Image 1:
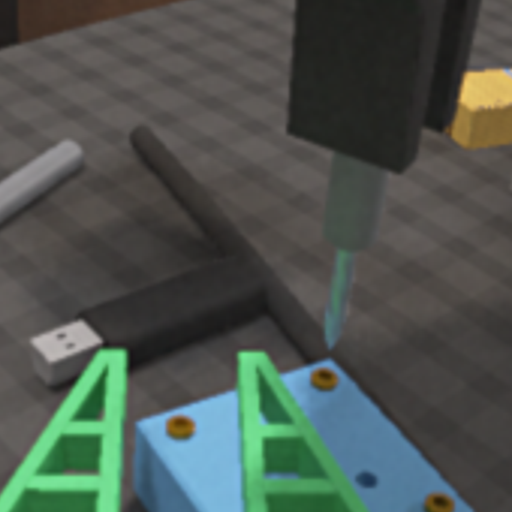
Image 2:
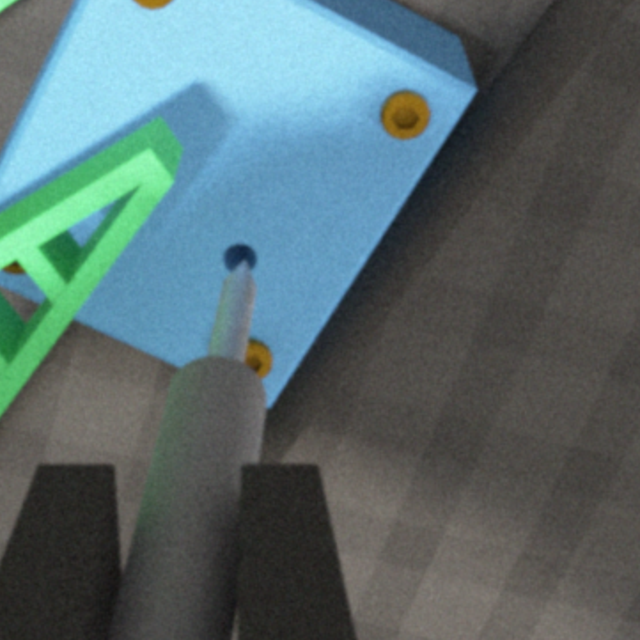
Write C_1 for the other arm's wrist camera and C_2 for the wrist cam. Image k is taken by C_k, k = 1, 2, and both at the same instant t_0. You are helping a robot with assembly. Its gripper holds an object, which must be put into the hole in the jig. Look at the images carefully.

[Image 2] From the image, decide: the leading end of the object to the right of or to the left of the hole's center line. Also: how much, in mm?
0 mm

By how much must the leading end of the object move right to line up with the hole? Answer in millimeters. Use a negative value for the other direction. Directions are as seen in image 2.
0

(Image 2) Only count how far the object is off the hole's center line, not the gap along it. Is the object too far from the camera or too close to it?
Too close to the camera, by 11 mm.

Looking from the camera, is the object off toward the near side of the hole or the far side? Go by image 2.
Near side

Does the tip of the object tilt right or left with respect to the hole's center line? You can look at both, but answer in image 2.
right

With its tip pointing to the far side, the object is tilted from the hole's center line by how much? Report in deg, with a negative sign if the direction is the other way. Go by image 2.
-1
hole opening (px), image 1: (366, 479)
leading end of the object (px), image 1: (330, 347)
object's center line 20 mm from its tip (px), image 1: (347, 245)
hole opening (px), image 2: (240, 259)
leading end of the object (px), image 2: (244, 263)
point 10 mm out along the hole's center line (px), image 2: (238, 303)
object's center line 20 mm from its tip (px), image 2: (221, 380)
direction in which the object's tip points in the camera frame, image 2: [0.10, -0.53, 0.84]
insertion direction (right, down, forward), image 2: [0.01, -0.51, 0.86]
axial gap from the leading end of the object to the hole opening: 22 mm
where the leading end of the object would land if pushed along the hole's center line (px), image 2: (246, 167)
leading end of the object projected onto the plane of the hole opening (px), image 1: (310, 449)
